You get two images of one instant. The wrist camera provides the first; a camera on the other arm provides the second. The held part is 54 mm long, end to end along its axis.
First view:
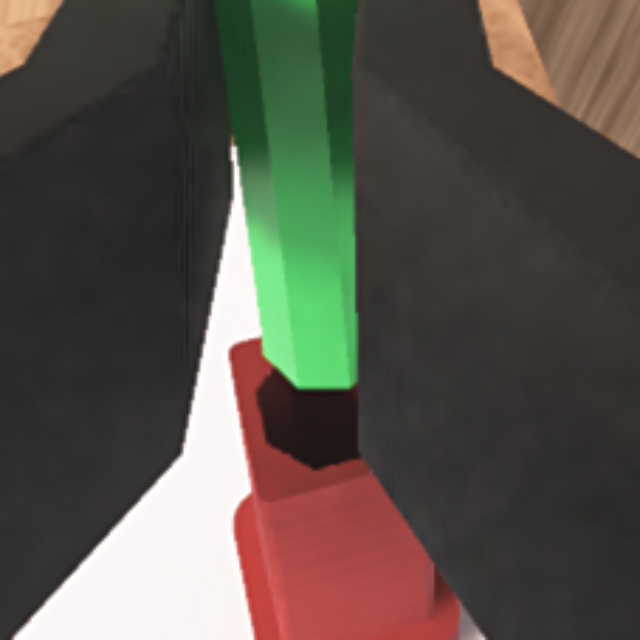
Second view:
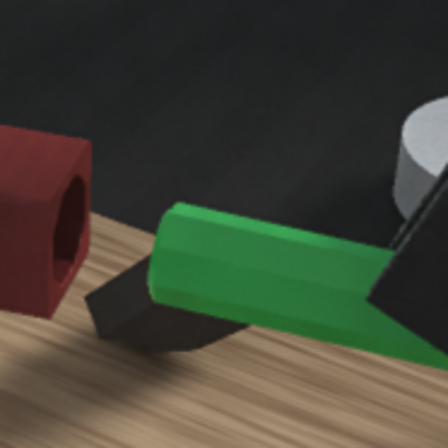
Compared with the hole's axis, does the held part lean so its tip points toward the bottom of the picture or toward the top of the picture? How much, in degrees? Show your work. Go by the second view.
Tip at (160, 250)
10 mm back along its center line: (270, 276)
If it were straight, that would be at (271, 271)
The difference has a component of 4.7 px toward the bottom of the picture
At about 11.58 px/mm, that's 4.7 / 11.58 = 0.4 mm
Its rear end leans asin(0.4 / 10) = 2° that way, so its tip points toward the top of the picture
Answer: 2° up
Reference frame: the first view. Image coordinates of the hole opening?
(327, 399)
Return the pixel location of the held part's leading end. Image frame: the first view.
(327, 336)
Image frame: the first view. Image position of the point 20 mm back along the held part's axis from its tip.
(309, 153)
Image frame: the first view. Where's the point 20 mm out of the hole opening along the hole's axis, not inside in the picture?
(311, 245)
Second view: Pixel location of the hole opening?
(69, 230)
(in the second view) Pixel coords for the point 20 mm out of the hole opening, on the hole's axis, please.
(289, 271)
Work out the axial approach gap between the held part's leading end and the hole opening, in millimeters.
8.4
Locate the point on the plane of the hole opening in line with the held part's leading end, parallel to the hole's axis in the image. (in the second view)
(68, 233)
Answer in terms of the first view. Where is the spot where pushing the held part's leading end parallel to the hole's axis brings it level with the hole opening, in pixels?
(333, 397)
